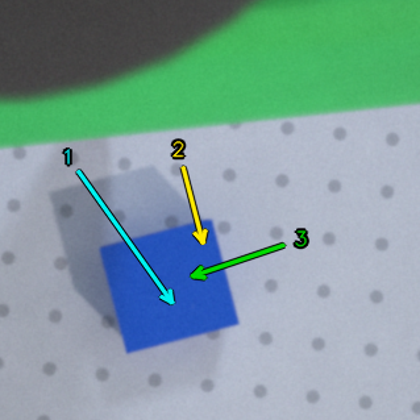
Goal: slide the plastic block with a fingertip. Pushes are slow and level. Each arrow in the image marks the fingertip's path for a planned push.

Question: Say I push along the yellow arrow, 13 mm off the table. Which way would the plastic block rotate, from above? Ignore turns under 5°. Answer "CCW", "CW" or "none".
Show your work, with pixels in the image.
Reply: The push goes from (183, 167) to (202, 242).
In the image, it goes mostly down.
The center of mass is at (167, 283).
The push's line passes right of the center of mass.
Pushing down, right of the center of mass, turns it clockwise.
Answer: CW
